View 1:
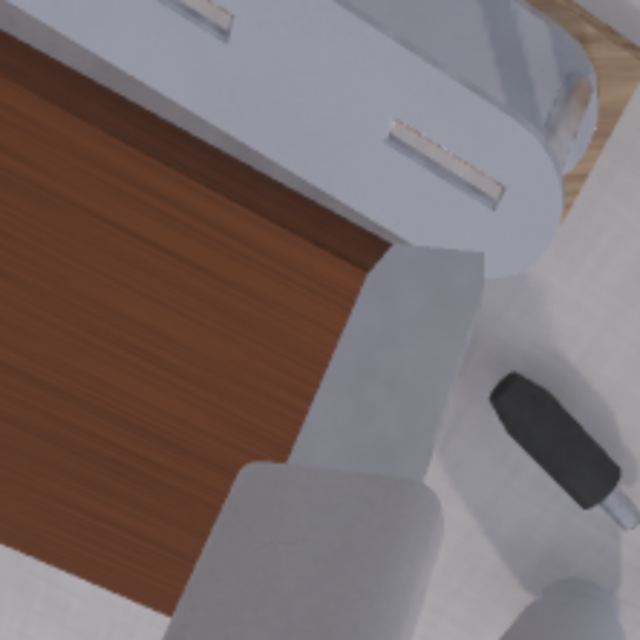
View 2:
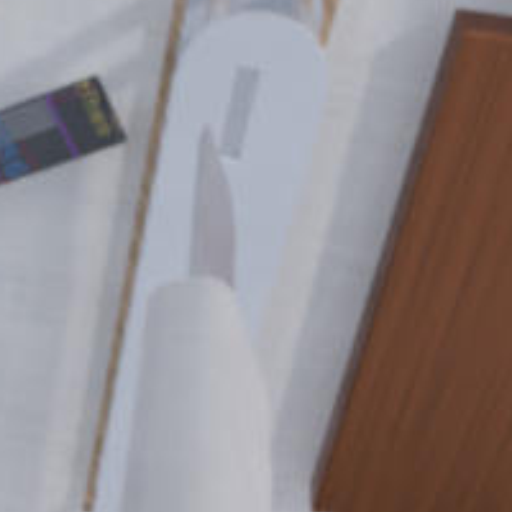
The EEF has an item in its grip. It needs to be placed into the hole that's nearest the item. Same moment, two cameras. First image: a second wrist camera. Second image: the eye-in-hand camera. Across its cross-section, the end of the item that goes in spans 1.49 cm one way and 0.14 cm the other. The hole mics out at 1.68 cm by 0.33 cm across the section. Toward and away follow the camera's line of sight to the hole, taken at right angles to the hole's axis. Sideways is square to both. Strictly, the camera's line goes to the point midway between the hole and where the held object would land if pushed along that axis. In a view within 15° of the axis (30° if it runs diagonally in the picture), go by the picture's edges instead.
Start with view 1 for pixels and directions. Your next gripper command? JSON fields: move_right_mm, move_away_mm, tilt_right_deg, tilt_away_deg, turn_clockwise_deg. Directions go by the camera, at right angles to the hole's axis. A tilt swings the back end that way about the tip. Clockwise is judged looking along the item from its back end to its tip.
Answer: {"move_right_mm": -4.3, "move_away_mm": 3.5, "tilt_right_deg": -3, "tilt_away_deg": 0, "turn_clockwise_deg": 27}
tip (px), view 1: (439, 250)
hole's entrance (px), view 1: (444, 164)
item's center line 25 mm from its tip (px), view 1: (394, 368)
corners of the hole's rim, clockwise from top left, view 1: (394, 119), (502, 188), (493, 206), (386, 140)
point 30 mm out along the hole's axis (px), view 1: (385, 280)
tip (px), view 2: (218, 159)
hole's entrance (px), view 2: (236, 116)
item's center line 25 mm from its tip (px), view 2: (214, 246)
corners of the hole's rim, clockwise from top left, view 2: (237, 68), (257, 72), (235, 160), (217, 157)
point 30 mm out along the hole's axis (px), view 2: (232, 211)
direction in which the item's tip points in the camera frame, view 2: [0.09, -0.61, 0.79]
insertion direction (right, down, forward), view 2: [0.09, -0.65, 0.76]
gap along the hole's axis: 2.32 cm
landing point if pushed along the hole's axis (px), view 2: (222, 89)
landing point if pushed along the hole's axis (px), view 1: (481, 162)
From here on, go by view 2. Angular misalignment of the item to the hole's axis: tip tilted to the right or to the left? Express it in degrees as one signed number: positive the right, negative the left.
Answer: 0
